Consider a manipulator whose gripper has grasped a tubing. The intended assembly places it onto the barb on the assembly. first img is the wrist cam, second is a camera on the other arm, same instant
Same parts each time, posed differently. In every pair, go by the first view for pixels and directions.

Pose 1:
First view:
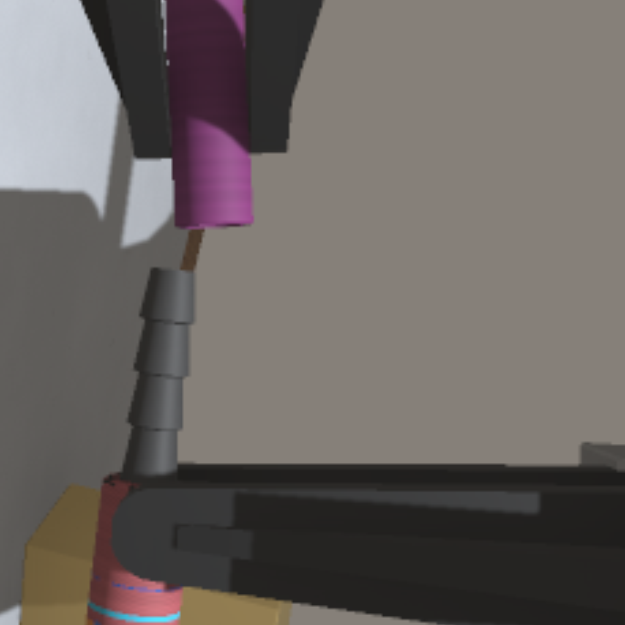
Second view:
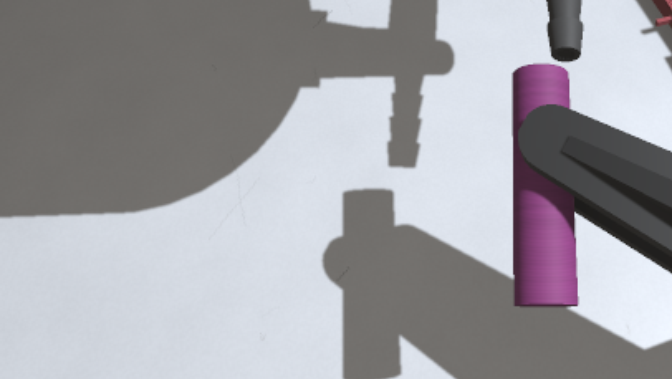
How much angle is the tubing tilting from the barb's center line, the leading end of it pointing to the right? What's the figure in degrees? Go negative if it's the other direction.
9.2
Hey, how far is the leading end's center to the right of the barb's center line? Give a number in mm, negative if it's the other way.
4.7
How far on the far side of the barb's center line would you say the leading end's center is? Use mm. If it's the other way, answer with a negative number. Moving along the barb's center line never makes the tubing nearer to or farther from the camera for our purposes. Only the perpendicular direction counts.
4.7

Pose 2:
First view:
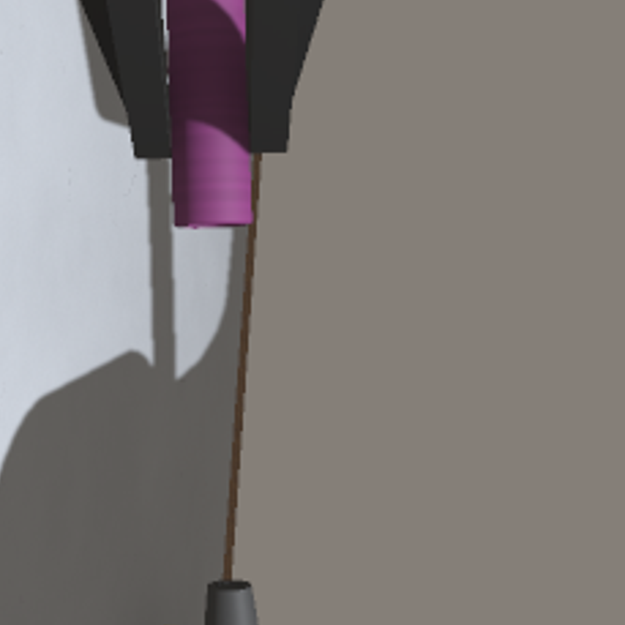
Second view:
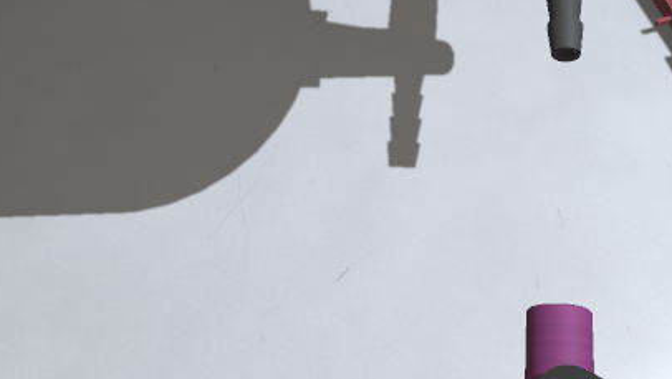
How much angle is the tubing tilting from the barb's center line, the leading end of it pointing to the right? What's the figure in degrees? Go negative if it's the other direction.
-0.8
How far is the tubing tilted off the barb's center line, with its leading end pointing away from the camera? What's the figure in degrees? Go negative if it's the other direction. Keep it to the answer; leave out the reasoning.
-0.9
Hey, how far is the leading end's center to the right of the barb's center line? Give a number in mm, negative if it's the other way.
0.0
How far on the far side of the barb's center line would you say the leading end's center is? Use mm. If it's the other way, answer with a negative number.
2.4

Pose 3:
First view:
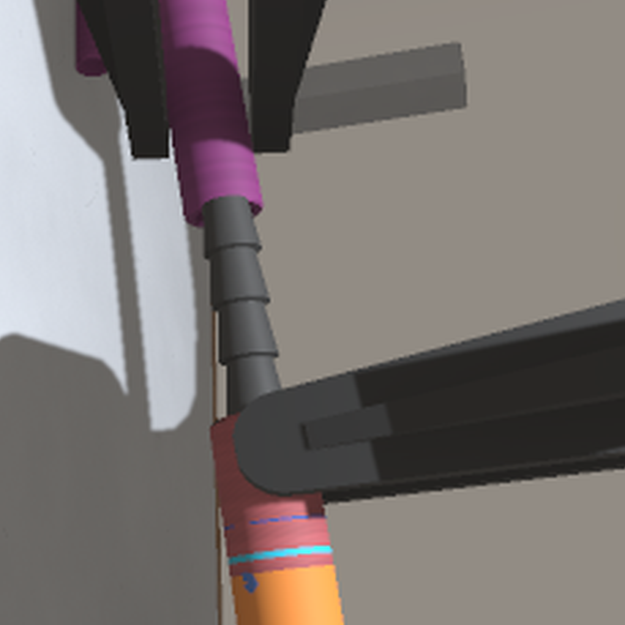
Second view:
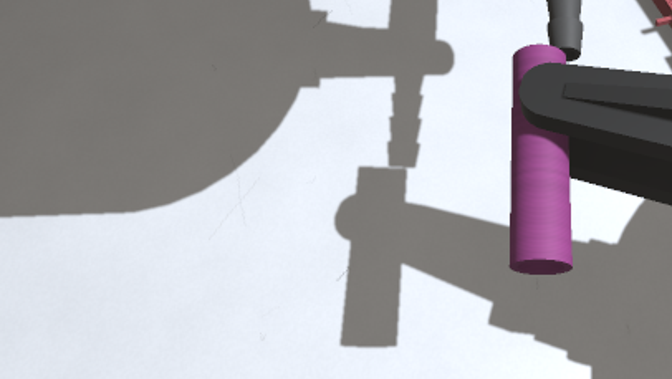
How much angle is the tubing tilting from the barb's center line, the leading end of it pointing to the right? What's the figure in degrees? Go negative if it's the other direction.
1.0
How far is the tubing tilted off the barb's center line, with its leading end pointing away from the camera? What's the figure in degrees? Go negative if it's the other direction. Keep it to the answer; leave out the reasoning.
0.0
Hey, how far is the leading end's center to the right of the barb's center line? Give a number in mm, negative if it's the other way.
-0.3
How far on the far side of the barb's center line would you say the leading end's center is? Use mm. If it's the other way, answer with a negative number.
5.2

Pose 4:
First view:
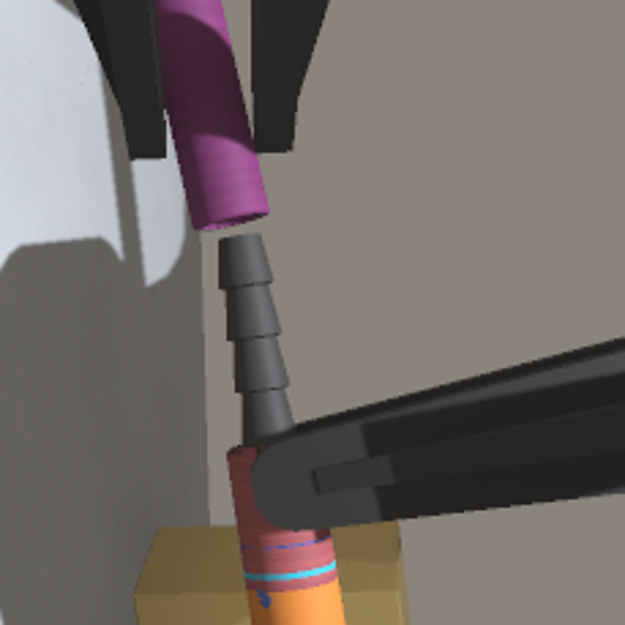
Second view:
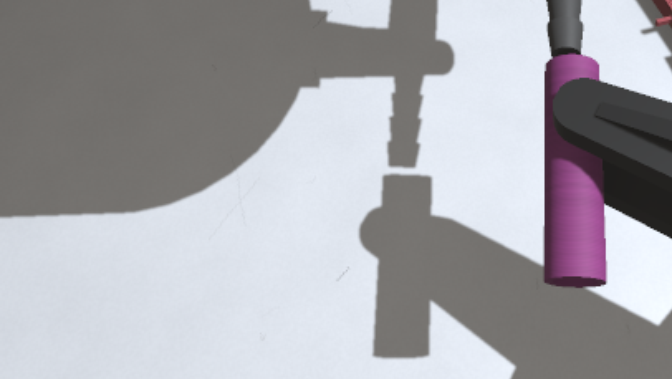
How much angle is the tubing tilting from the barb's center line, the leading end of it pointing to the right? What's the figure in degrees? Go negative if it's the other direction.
4.2
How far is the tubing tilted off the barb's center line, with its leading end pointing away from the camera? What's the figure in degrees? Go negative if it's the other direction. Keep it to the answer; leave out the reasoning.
-1.0
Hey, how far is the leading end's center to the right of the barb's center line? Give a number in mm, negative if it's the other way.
-0.7
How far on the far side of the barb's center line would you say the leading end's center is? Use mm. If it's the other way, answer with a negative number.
-1.1

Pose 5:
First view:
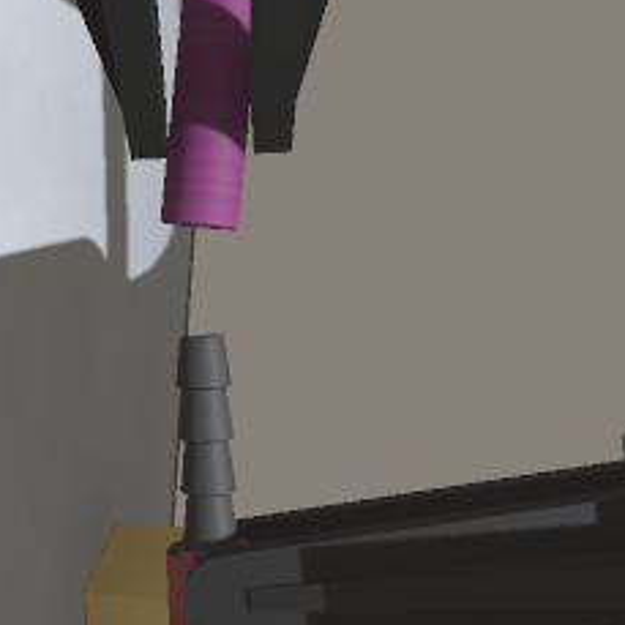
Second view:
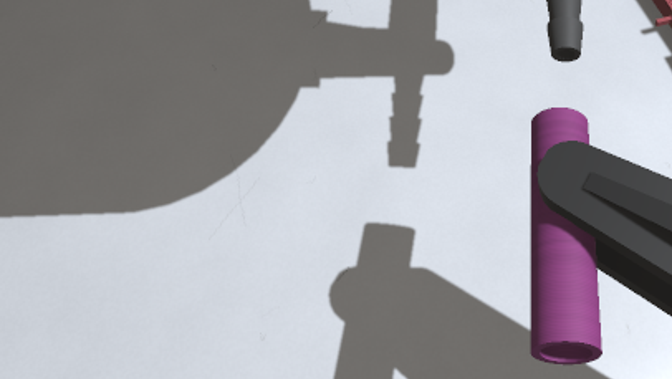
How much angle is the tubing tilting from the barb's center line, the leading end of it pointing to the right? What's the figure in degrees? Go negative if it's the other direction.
-8.2
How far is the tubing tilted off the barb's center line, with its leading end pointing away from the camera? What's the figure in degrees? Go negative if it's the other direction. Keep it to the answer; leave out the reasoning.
0.5
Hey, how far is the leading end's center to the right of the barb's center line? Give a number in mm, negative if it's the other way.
0.3
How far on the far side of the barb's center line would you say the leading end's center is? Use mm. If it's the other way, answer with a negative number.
1.6

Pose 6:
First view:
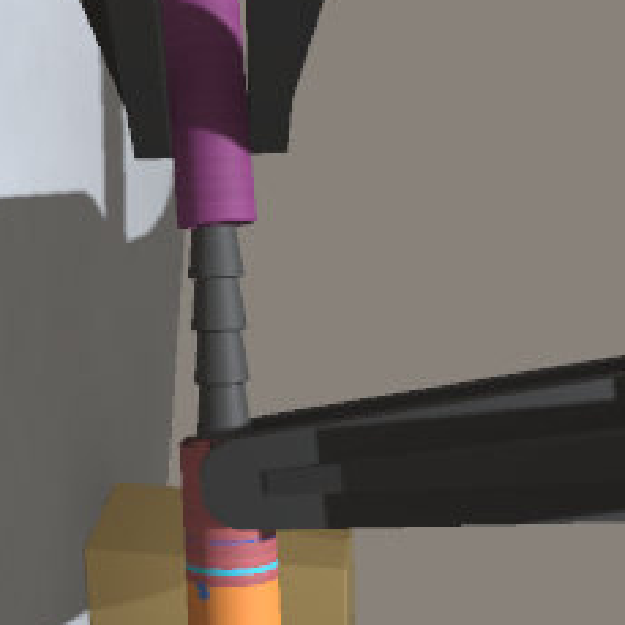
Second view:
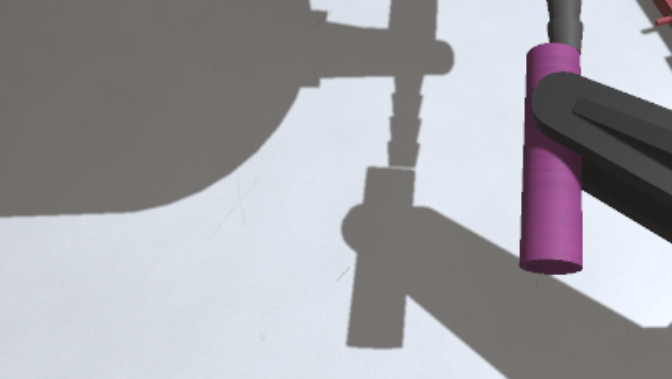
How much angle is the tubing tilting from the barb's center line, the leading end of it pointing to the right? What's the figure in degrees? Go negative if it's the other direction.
1.3
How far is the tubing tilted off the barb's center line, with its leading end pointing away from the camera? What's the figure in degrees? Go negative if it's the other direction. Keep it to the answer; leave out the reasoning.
-1.6
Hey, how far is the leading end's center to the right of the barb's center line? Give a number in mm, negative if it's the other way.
0.4
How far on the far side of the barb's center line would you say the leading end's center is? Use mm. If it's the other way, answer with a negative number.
2.5
